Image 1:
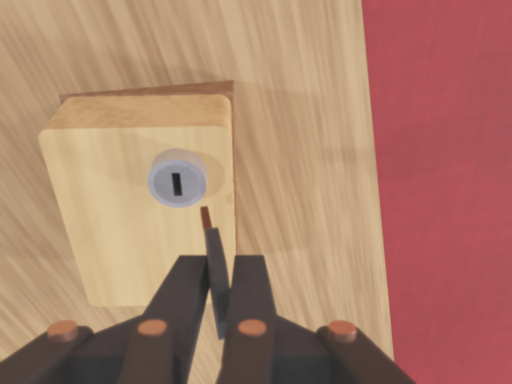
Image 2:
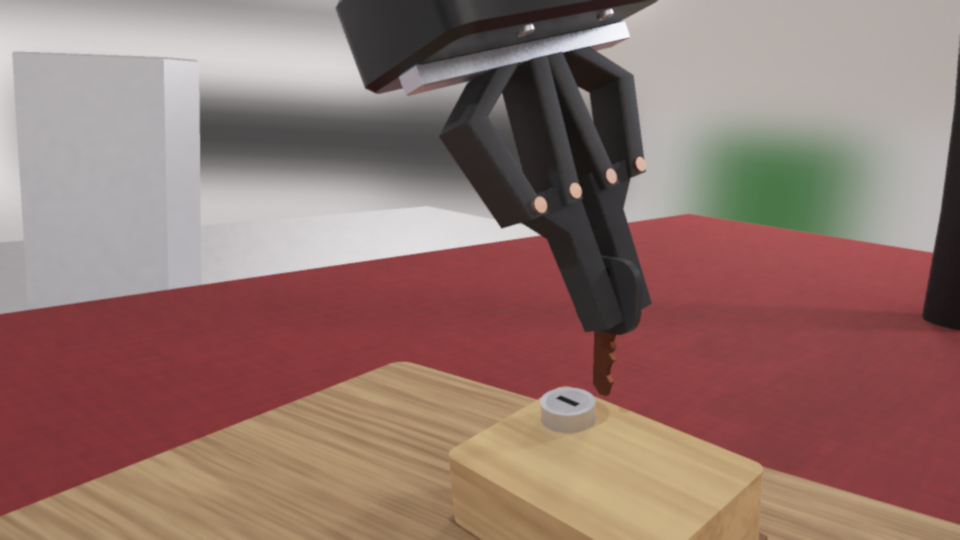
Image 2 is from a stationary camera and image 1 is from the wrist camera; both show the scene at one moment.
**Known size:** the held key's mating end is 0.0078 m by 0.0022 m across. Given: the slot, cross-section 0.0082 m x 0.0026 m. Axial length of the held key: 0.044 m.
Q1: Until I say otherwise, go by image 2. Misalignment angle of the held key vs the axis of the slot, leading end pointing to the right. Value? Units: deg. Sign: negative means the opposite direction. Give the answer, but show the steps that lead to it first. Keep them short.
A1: Leading end at [604, 394]
30 mm back along its center line: [607, 301]
If it were straight, that would be at [602, 307]
The difference has a component of 5.0 px to the right
At about 3.31 px/mm, that's 5.0 / 3.31 = 1.5 mm
Its back end leans asin(1.5 / 30) = 3° that way, so its leading end points to the left
=> -3
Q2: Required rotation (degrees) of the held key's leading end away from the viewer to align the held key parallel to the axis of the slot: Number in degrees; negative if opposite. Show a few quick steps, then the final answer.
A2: Leading end at [604, 394]
30 mm back along its center line: [607, 301]
If it were straight, that would be at [602, 307]
The difference has a component of 6.6 px away from the viewer
At about 1.29 px/mm, that's 6.6 / 1.29 = 5.1 mm
Its back end leans asin(5.1 / 30) = 10° that way, so its leading end points toward the viewer
=> 10
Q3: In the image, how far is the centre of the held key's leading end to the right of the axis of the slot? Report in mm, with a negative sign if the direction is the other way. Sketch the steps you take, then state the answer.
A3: Leading end at [604, 394], slot at [567, 401]
Gap along the axis ≈ 2.2 mm
Pushed straight in, it lands at [604, 400]
Its miss has a component of 36.8 px to the right
Scale that way ≈ 3.18 px/mm
Offset = 36.8 / 3.18 = 11.6 mm
=> 11.6
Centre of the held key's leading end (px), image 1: [203, 211]
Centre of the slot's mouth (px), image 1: [177, 184]
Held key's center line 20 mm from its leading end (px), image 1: [211, 251]
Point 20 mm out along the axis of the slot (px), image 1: [169, 226]
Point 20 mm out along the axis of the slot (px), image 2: [565, 344]
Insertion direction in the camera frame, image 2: [0.07, 0.94, 0.34]
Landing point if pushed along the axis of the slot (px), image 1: [204, 207]
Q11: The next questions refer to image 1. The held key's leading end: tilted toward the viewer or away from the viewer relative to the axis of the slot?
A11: Away
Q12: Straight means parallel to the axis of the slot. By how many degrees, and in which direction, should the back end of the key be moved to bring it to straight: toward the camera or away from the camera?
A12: 6°, away from the camera
